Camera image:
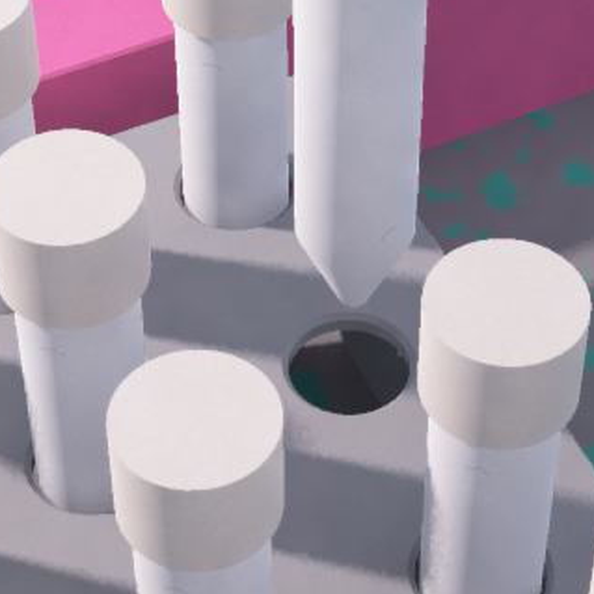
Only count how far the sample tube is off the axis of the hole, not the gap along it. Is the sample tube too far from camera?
No
